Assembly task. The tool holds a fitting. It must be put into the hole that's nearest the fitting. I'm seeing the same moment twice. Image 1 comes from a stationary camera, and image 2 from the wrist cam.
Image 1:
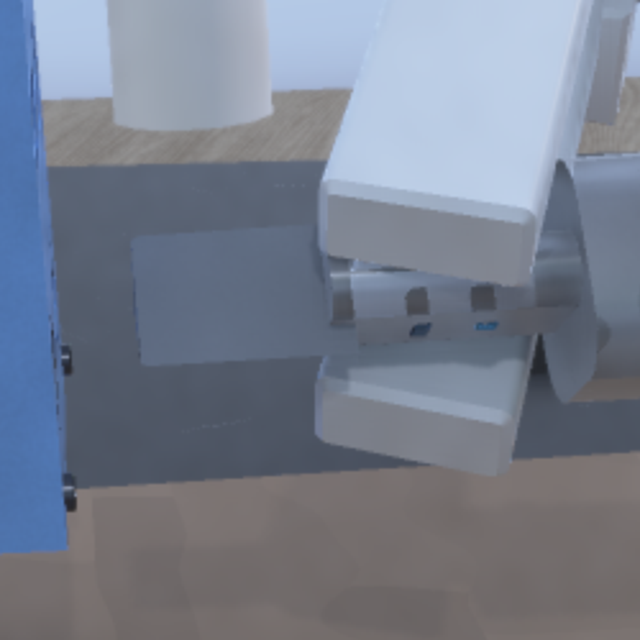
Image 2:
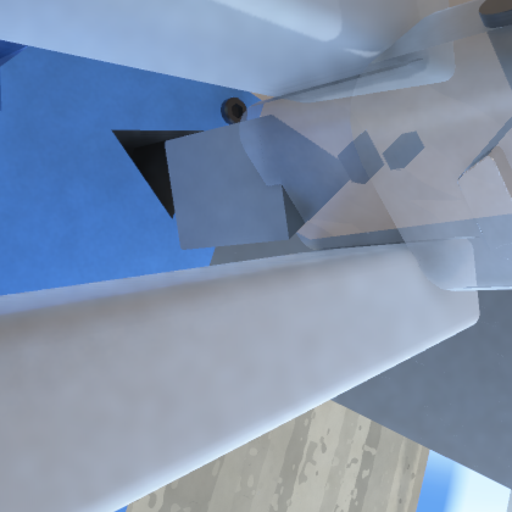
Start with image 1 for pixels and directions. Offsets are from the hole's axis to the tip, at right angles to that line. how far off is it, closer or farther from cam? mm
closer, 4 mm
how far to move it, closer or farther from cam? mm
farther, 4 mm
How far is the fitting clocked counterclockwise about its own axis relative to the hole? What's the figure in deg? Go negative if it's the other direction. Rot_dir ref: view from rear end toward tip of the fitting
-29
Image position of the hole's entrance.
(54, 360)
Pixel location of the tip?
(135, 310)
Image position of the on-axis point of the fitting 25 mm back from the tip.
(339, 297)
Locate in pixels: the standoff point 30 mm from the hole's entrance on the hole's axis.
(294, 346)
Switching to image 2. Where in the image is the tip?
(198, 194)
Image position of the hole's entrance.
(164, 160)
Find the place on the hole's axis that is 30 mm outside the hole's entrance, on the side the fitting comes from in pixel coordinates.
(280, 134)
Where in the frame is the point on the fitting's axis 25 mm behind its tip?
(303, 176)
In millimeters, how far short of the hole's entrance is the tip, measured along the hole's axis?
11 mm
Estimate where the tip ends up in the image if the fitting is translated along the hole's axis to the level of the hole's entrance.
(160, 200)
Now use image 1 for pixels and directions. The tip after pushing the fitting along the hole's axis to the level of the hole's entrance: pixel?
(50, 315)
